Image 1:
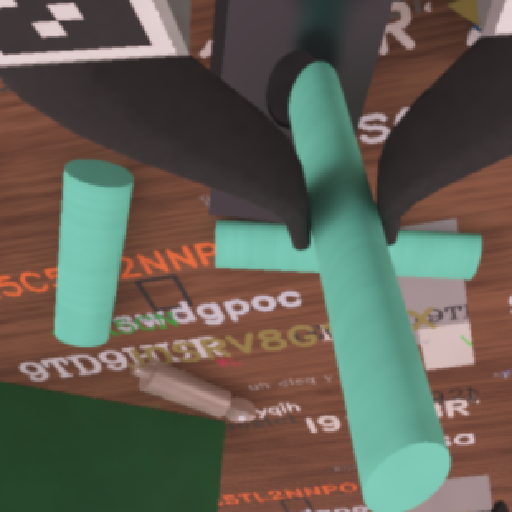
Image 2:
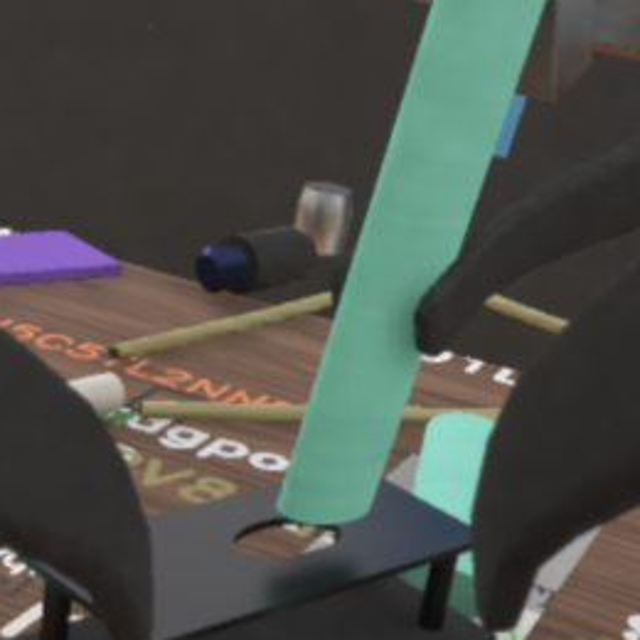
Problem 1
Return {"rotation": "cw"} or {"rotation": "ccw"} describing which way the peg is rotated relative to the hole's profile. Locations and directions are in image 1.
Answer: {"rotation": "ccw"}
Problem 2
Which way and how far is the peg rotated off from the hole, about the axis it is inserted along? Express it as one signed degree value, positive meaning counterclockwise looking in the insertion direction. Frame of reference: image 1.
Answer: +2°
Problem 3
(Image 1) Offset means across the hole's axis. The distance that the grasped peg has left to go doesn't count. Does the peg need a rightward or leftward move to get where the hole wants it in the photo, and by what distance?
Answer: Leftward, 4.8 mm
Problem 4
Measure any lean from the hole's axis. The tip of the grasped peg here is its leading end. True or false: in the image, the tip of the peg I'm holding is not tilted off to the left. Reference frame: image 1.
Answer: False
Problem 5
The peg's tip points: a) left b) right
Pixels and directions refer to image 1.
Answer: a
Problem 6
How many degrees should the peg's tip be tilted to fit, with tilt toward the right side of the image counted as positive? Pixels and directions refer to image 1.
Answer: 7°
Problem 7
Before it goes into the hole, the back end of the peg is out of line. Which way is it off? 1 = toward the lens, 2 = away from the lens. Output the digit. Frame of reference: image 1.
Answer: 1
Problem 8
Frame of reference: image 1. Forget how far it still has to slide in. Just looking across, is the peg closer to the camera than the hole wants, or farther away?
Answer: closer
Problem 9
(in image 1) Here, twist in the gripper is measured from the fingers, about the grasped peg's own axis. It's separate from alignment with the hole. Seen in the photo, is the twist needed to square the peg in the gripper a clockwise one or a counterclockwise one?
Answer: It's a counterclockwise twist.
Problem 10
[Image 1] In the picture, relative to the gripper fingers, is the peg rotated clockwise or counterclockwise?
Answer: It's rotated clockwise.
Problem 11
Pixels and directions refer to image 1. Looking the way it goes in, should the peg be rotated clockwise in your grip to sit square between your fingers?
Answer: No
